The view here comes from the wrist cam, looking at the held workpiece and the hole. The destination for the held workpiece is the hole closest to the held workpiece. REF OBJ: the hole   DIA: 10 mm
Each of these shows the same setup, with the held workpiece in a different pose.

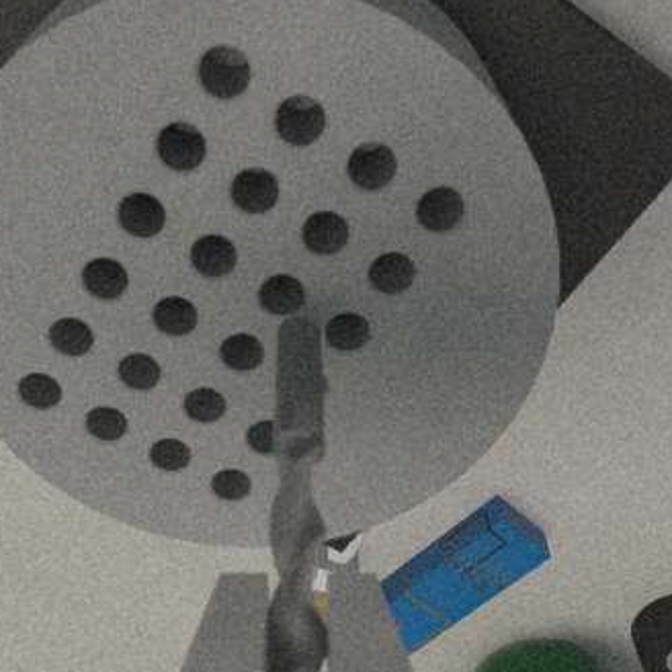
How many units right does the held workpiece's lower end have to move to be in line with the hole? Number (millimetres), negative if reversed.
-4
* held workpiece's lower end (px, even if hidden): [299, 332]
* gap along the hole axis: 9 mm

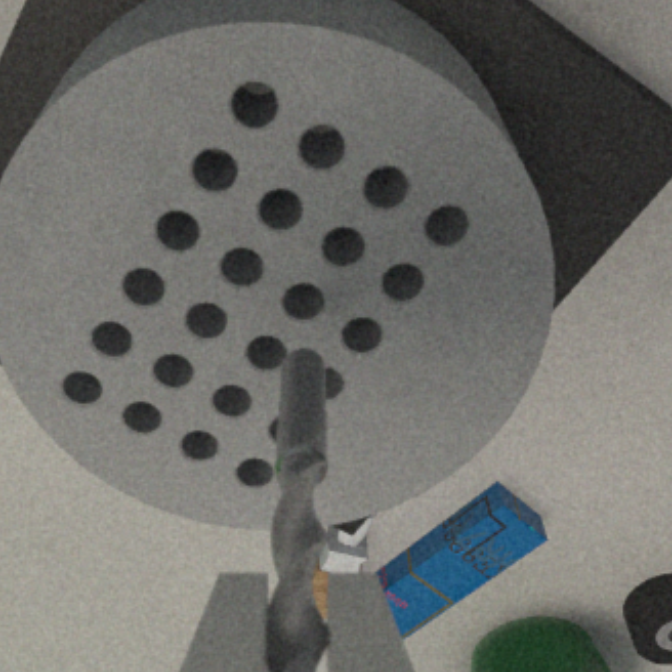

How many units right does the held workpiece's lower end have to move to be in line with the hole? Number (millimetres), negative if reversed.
0
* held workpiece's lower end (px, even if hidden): [303, 366]
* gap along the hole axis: 29 mm

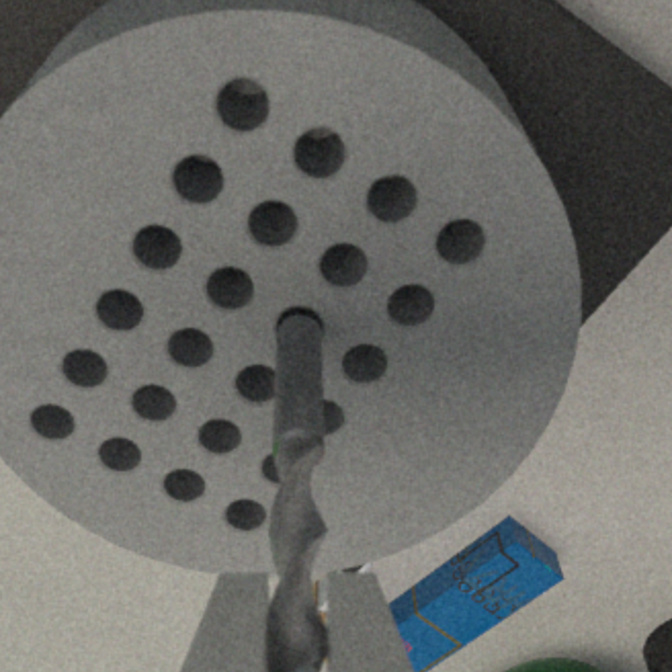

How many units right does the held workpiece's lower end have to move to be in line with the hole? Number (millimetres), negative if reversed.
0
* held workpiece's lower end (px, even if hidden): [299, 332]
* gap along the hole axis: 2 mm

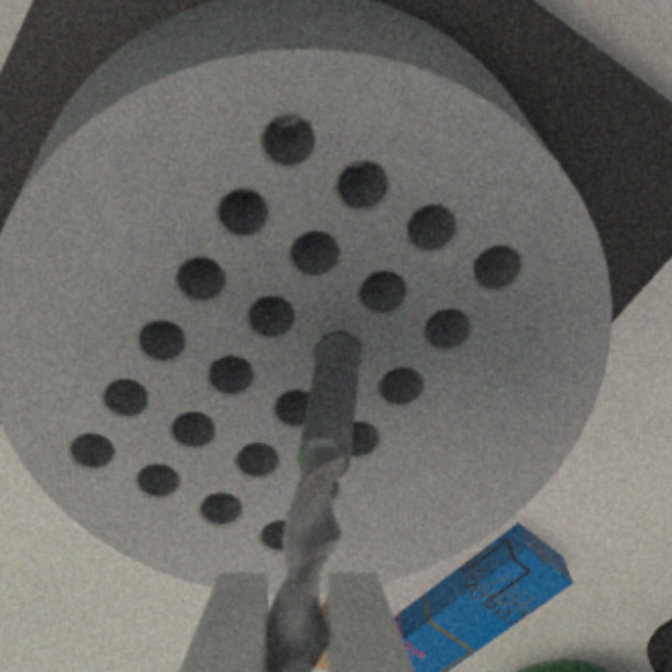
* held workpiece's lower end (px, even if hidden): [339, 351]
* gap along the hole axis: 3 mm
